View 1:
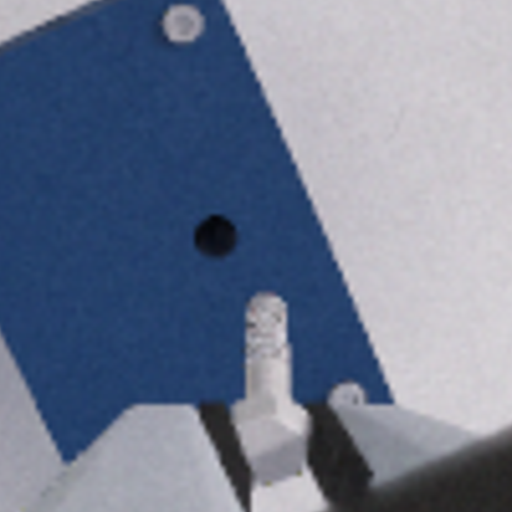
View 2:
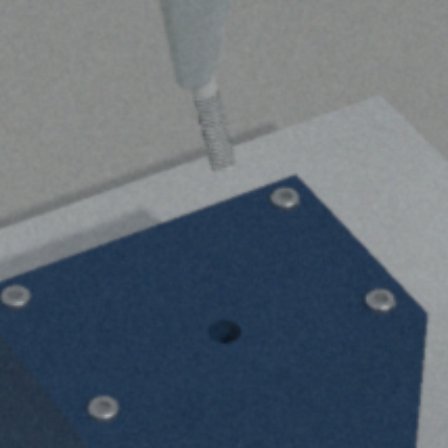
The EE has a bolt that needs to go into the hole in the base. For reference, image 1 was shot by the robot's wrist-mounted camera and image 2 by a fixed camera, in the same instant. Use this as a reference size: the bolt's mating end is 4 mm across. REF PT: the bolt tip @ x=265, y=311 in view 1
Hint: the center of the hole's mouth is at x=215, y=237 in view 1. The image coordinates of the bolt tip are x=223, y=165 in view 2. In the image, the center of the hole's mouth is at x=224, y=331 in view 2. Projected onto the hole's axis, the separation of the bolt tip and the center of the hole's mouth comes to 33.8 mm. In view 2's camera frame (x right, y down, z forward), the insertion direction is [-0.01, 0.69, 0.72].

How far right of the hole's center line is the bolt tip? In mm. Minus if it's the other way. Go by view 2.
-1
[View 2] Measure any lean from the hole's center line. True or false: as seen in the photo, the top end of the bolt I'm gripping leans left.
True
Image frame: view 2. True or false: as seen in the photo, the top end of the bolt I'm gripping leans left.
True
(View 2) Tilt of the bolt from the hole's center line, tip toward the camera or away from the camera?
toward
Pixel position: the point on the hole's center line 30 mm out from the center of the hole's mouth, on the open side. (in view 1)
x=250, y=295
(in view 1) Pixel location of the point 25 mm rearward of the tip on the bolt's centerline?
x=268, y=446
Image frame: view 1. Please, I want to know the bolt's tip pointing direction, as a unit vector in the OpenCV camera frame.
[0.12, -0.39, 0.91]
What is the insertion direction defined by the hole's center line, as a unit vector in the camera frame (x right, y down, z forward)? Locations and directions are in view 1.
[0.00, -0.20, 0.98]
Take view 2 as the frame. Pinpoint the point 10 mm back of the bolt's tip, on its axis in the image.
x=209, y=107
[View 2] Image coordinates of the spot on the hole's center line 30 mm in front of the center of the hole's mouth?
x=226, y=181
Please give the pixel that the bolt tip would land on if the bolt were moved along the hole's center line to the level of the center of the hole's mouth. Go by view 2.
x=221, y=335
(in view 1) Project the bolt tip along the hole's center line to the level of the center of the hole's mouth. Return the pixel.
x=223, y=243
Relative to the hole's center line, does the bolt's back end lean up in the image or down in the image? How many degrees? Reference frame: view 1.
down, 12 degrees
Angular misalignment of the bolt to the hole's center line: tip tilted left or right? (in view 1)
right
